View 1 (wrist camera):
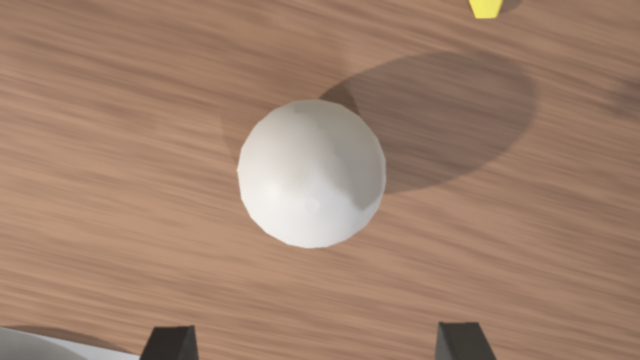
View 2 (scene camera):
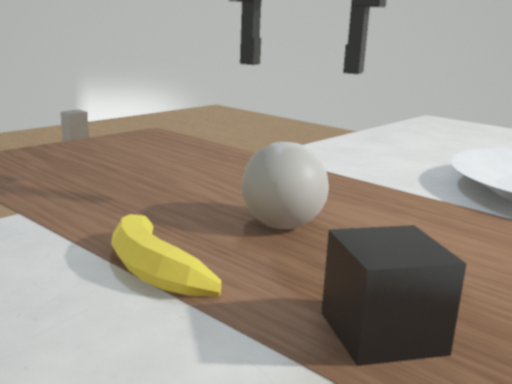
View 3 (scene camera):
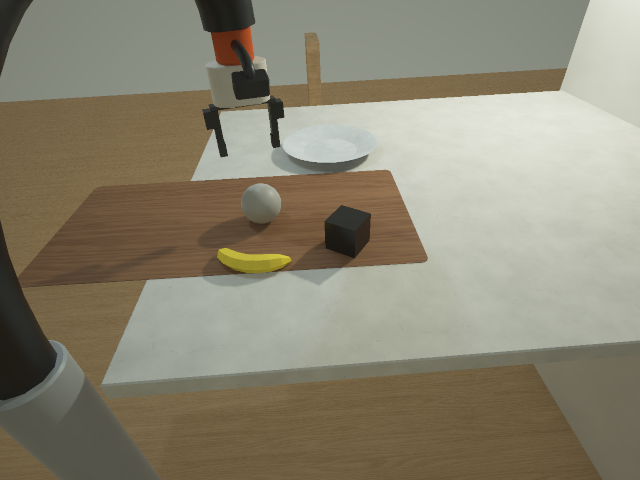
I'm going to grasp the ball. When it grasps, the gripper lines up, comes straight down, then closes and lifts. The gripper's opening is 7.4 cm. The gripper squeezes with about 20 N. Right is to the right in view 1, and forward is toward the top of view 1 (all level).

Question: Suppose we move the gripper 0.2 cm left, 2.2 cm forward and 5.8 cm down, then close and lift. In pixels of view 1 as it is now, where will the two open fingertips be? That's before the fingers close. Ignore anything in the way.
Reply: [218, 198] and [400, 196]

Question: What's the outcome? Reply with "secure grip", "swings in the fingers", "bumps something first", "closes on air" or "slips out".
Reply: slips out

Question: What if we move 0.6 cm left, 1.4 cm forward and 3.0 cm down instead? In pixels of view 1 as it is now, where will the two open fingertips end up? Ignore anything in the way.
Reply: [195, 251] and [402, 249]

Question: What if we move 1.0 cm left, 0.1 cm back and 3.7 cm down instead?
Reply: [192, 276] and [385, 274]

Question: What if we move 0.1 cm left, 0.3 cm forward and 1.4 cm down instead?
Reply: [202, 305] and [423, 302]
